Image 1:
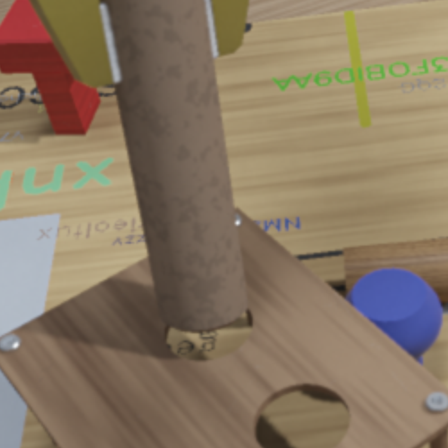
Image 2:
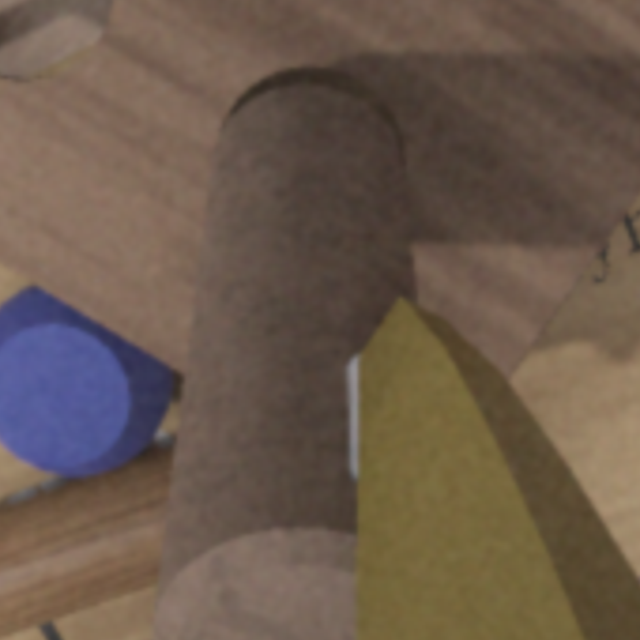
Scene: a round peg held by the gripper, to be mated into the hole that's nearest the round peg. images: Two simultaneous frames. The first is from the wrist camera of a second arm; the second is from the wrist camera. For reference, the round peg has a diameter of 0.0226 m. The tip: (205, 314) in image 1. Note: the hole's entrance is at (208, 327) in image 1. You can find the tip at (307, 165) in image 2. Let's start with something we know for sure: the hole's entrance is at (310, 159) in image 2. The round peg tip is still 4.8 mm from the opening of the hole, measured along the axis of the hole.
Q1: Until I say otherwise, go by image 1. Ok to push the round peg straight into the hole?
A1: Not yet. Tilt the round peg's tail end 6.3° left and 15.8° towards the camera, pivoting on its tip. Then slide it straight in.
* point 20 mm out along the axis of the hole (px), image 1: (191, 271)
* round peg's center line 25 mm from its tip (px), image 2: (306, 264)
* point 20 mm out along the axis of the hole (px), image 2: (295, 186)
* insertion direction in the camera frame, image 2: [0.19, -0.44, 0.88]
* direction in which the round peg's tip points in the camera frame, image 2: [0.09, -0.68, 0.73]
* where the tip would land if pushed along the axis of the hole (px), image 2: (310, 159)
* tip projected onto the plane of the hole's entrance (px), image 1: (208, 327)
